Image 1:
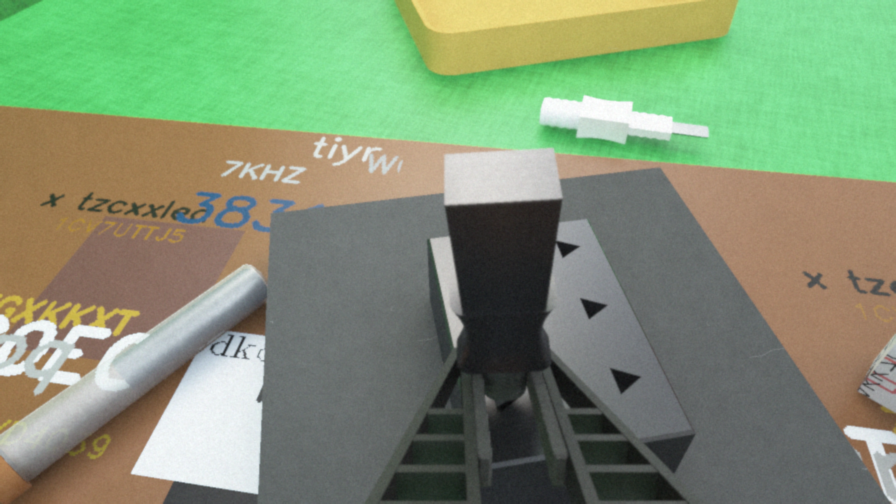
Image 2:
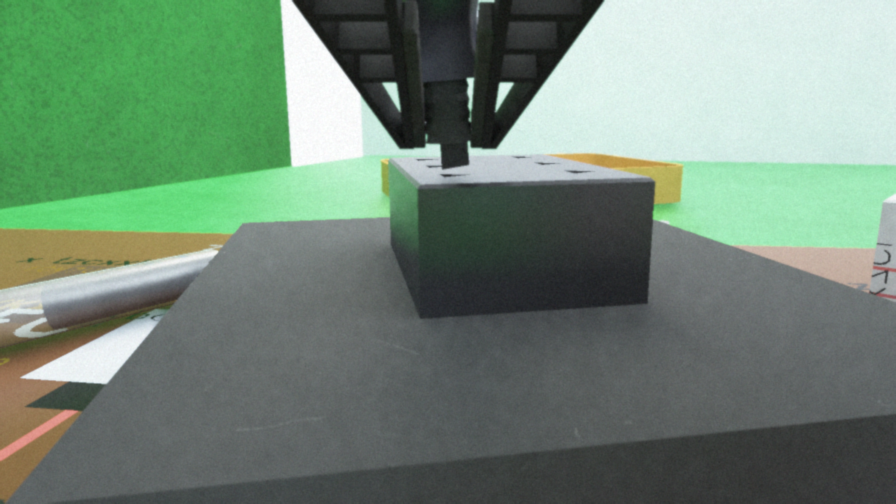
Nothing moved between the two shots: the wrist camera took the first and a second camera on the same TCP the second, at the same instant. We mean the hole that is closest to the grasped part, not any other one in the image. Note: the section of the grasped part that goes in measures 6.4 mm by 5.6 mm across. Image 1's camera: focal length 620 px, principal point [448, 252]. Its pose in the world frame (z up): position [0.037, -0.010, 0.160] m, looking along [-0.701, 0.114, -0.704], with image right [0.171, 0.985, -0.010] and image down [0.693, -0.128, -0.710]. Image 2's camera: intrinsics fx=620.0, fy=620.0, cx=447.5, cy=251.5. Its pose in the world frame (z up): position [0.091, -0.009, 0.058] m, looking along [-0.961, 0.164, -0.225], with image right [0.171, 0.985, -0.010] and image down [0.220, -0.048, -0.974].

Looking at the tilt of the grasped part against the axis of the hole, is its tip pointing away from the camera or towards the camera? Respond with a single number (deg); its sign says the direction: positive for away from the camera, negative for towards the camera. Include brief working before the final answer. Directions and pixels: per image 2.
Tip at [451, 166]
30 mm back along its center line: [439, 6]
If it were straight, that would be at [449, 7]
The difference has a component of 1.8 px towards the camera
At about 0.86 px/mm, that's 1.8 / 0.86 = 2.1 mm
Its tail end leans asin(2.1 / 30) = 4° that way, so its tip points away from the camera
So: 4

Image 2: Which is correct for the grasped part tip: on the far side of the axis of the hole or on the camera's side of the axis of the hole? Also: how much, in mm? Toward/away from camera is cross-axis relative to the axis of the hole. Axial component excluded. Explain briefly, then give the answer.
Image 2: tip at [451, 166], hole at [451, 175]
Image 1: tip at [503, 393], hole at [503, 398]
Let g be the gap along the axis, d the offset away from image 2's camera, and s the offset to the right in image 2
s ≈ 0.0 mm
In image 2 it looks 1.7 mm out along the axis: 0.99 g + 0.1 d = 1.7
In image 1 it looks 1.0 mm out along the axis: 0.53 g + 0.84 d + 0.12 s = 1.0
Solving: g = 1.7 mm, d = 0.1 mm
So: far side, 0.1 mm

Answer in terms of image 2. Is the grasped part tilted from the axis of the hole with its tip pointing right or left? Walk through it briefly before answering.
Tip at [451, 166]
30 mm back along its center line: [439, 6]
If it were straight, that would be at [449, 7]
The difference has a component of 10.1 px left
At about 5.33 px/mm, that's 10.1 / 5.33 = 1.9 mm
Its tail end leans asin(1.9 / 30) = 4° that way, so its tip points right
So: right

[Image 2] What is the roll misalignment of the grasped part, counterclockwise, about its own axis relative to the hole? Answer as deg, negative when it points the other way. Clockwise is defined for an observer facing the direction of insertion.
-10
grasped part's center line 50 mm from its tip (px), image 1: [501, 230]
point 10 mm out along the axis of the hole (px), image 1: [506, 371]
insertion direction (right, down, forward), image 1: [0.01, 0.71, 0.70]
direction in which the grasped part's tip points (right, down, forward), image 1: [0.07, 0.66, 0.75]
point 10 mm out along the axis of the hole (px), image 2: [450, 124]
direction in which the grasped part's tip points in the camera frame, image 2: [0.07, 0.95, 0.29]
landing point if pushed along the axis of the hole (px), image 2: [451, 175]
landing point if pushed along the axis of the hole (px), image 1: [503, 398]

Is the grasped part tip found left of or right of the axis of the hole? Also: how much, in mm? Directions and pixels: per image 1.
0.0 mm
